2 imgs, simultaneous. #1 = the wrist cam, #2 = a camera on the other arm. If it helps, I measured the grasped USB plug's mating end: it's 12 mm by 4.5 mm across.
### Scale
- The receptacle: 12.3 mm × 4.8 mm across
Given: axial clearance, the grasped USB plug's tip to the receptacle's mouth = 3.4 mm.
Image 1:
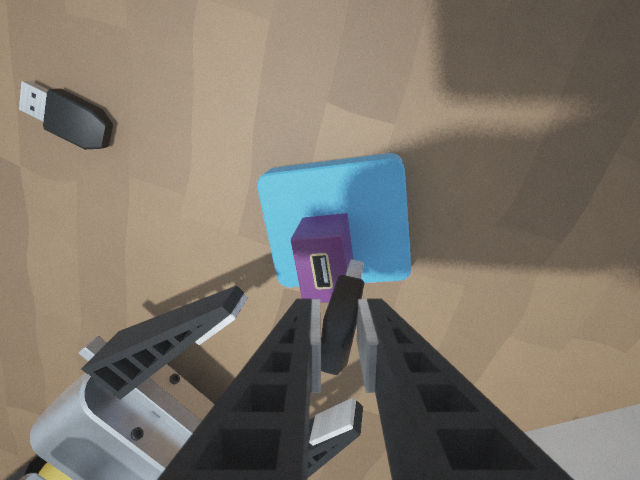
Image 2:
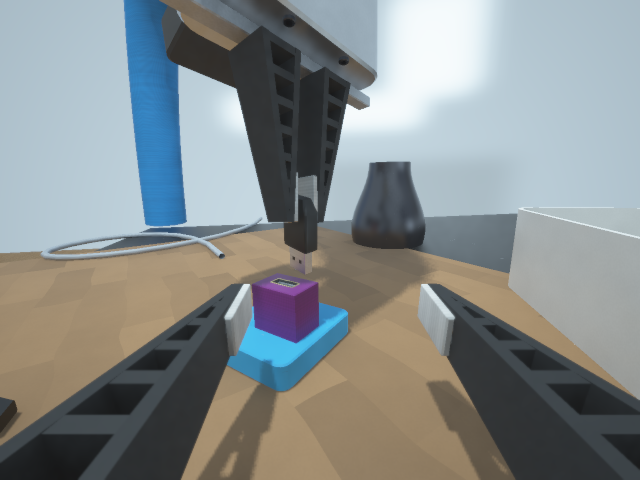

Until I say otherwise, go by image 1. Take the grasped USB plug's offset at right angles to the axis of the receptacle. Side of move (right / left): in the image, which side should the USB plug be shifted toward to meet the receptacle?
Left
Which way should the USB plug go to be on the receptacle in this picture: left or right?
left
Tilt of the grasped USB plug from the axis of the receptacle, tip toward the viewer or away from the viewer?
Toward
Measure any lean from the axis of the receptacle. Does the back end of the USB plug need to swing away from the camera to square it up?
No
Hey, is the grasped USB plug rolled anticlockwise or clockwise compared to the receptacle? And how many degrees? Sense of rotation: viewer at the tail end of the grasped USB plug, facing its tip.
14.8 degrees clockwise
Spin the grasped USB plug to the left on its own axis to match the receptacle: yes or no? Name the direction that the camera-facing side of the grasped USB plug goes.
Yes
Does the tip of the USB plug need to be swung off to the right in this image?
No.
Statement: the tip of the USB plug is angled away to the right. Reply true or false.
true
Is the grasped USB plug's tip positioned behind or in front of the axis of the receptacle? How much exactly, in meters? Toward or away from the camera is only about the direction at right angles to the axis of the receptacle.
0.003 m in front
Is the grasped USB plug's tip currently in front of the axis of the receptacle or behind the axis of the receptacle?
In front
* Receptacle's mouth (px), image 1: (321, 271)
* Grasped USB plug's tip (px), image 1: (355, 275)
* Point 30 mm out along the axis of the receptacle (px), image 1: (305, 323)
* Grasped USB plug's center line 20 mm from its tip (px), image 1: (343, 315)
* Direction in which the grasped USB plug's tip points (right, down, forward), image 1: [0.25, -0.51, 0.83]
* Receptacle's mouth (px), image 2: (285, 282)
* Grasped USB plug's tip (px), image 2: (300, 269)
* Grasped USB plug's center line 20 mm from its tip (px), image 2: (300, 231)
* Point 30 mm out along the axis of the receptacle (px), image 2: (282, 218)
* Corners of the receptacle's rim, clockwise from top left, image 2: (271, 281), (278, 278), (298, 283), (292, 287)
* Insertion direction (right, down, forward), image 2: [0.02, 0.98, 0.22]
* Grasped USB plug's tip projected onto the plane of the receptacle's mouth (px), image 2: (301, 275)
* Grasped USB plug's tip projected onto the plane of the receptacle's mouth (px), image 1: (355, 270)
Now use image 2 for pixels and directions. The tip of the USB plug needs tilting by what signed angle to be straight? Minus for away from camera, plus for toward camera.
+9.8°
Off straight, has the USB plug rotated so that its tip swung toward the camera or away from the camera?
Away from the camera
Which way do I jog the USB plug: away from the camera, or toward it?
toward
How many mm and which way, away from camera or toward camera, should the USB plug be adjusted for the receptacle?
9 mm toward the camera.
